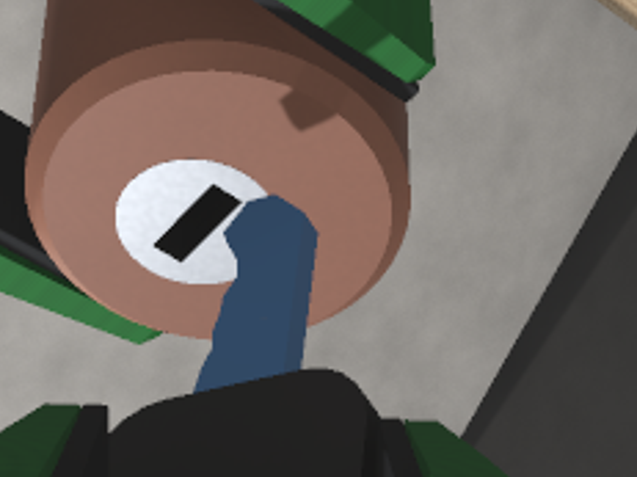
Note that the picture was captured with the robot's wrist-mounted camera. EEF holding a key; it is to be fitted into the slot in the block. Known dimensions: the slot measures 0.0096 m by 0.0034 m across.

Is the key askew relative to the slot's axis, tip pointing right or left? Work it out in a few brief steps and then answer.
Tip at (268, 207)
20 mm back along its center line: (242, 392)
If it were straight, that would be at (264, 373)
The difference has a component of 20.8 px left
At about 12.21 px/mm, that's 20.8 / 12.21 = 1.7 mm
Its back end leans asin(1.7 / 20) = 5° that way, so its tip points right
So: Right
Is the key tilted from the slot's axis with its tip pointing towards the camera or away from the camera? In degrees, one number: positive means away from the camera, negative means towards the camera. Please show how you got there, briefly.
If it were straight, the key would be seen about 41° from end-on
It's seen about 49° from end-on
Its back end leans 49 - 41 = 8° away from the camera, so its tip points towards the camera
So: -8
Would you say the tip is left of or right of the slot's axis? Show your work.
Tip at (268, 207), slot at (196, 223)
Gap along the axis ≈ 6.6 mm
Pushed straight in, it lands at (269, 157)
Its miss has a component of 70.4 px right
Scale that way ≈ 11.06 px/mm
Offset = 70.4 / 11.06 = 6.4 mm
So: Right
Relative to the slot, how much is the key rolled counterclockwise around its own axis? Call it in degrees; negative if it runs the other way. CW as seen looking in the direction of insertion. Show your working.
Across its tip, its midline runs from (255, 211) to (282, 204)
Matched to the slot, that would run from (259, 215) to (278, 200)
So it's rolled about 25° clockwise
So: -25
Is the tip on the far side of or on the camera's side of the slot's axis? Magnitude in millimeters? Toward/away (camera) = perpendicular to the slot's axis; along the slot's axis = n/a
Camera's side, 8.2 mm
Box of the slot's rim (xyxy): [151, 182, 242, 262]
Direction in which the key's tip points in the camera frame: [0.07, -0.89, 0.46]
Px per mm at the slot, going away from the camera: 8.3
